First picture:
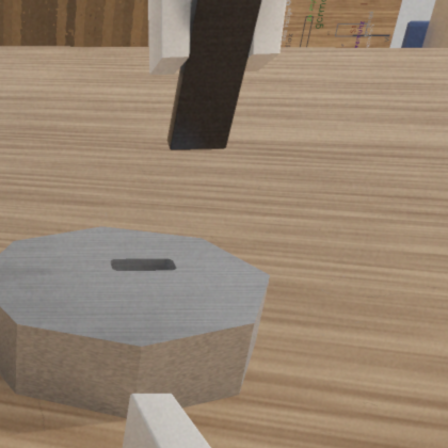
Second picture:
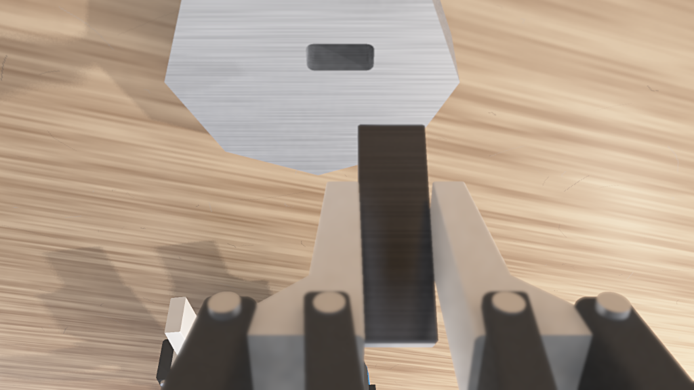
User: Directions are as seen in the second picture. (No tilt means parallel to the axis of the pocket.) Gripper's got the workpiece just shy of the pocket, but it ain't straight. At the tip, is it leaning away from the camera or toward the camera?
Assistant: Toward
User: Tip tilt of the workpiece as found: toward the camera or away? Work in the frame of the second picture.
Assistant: As found, the tip is tilted 14° toward the camera.
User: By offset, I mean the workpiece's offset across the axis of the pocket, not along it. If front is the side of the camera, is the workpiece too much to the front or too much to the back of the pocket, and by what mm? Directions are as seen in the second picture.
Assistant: Too much to the front, 5.6 mm.
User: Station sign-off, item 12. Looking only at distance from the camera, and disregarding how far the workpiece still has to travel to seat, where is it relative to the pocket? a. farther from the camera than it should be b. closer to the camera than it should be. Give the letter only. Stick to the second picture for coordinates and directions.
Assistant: b
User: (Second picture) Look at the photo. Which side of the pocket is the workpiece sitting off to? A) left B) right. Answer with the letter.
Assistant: B
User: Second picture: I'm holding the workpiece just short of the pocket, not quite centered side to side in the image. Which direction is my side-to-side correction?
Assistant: Leftward.
